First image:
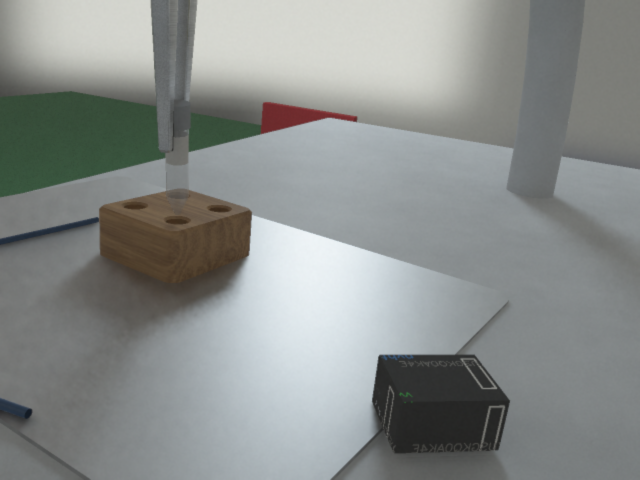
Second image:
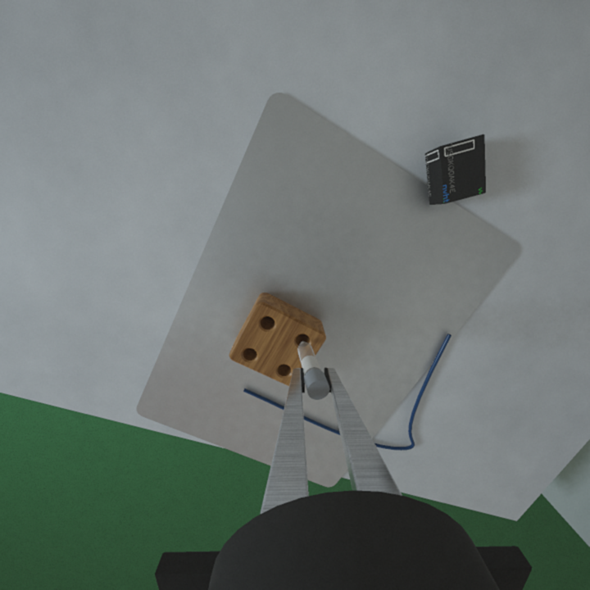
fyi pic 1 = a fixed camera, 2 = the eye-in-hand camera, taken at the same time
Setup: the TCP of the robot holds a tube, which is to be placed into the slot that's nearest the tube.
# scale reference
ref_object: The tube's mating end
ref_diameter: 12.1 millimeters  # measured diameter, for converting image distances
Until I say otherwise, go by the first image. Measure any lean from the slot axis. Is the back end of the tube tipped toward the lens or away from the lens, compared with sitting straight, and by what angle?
Toward the lens, 6°

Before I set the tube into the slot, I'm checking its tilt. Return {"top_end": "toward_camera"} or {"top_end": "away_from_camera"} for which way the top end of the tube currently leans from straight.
{"top_end": "toward_camera"}

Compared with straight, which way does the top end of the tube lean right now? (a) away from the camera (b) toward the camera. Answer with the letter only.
b

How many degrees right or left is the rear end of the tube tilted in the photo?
2° left.

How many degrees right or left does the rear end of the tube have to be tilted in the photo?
2° right.

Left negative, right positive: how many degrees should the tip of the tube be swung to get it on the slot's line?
-2°
